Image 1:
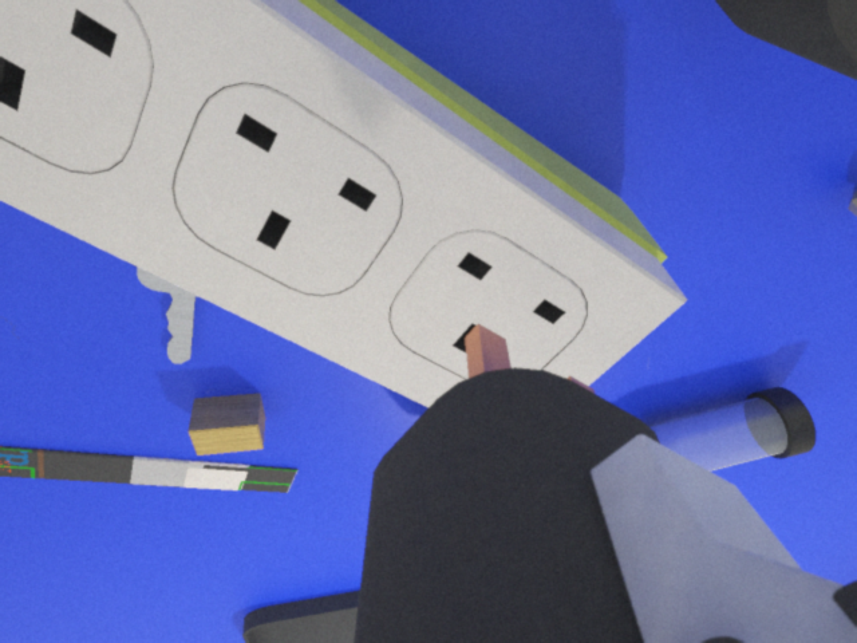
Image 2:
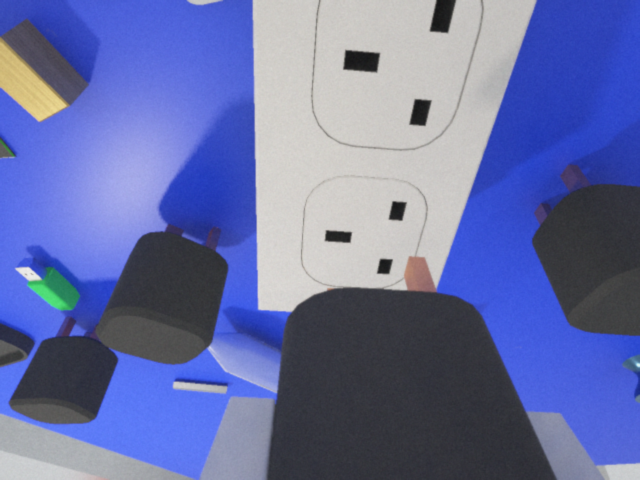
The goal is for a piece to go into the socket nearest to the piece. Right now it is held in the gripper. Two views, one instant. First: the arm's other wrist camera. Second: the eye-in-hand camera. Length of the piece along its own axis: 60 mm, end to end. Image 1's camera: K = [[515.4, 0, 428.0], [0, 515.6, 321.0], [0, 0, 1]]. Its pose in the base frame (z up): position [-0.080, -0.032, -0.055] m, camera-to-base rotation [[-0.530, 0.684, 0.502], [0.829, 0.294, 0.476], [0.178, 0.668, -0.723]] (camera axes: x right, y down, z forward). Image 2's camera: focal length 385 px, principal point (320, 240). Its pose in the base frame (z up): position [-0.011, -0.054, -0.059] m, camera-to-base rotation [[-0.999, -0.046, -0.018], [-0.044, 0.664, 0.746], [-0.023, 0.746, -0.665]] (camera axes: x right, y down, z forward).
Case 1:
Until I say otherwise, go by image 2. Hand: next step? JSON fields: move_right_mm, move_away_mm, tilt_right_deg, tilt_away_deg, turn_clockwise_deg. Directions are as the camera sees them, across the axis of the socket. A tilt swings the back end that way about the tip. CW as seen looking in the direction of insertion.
{"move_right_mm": 0.0, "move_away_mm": -0.2, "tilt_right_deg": 0, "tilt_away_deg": 0, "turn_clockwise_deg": 0}
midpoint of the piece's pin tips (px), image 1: (500, 393)
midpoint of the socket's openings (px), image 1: (487, 317)
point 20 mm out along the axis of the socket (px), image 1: (496, 373)
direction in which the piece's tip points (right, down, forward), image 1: [0.01, -0.58, 0.81]
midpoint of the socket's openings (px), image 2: (361, 238)
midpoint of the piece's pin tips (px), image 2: (369, 294)
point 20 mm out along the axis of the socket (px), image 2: (367, 279)
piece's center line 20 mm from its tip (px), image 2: (378, 356)
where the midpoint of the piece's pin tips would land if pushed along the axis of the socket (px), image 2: (361, 238)
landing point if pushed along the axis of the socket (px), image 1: (488, 318)
